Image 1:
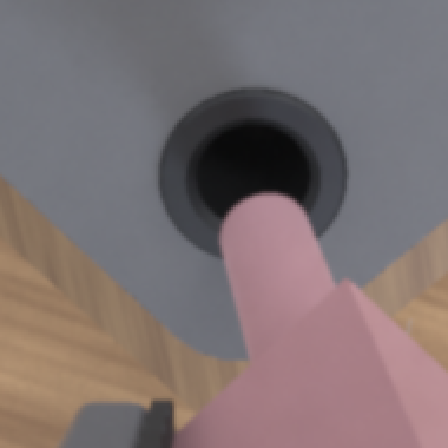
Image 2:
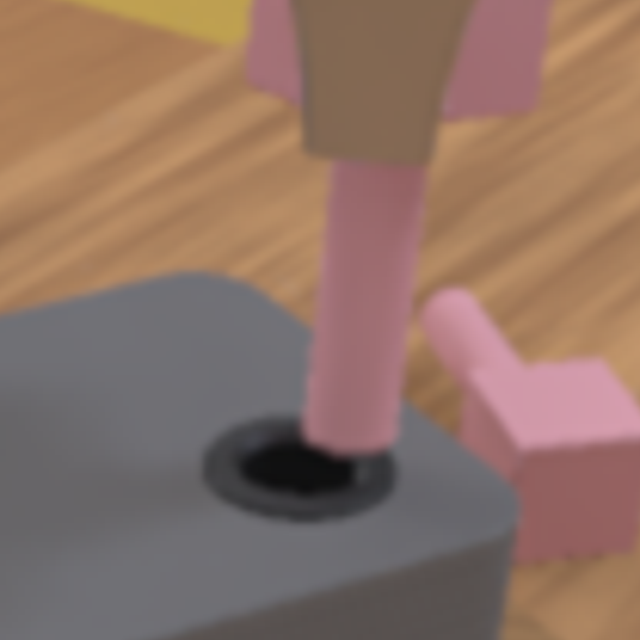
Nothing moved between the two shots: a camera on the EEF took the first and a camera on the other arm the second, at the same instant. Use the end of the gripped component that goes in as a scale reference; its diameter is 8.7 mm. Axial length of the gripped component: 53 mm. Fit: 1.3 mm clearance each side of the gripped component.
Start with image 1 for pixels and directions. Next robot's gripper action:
Swing the gripped component's back end 9° left, pivoting on its tip. Shift the gripped component 1.2 mm left and 4.3 mm to the near side. Then slide it straight in.
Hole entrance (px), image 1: (253,180)
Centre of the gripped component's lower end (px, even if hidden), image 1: (264,232)
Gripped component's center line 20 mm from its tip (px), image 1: (301,344)
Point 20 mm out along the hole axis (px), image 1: (249,284)
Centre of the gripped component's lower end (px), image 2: (348,439)
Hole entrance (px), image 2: (299,460)
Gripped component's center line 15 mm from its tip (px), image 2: (365,287)
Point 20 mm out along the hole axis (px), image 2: (316,271)
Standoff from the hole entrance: 2.5 mm
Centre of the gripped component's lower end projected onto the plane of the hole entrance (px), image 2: (346,461)
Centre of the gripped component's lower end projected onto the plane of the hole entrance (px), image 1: (264,220)
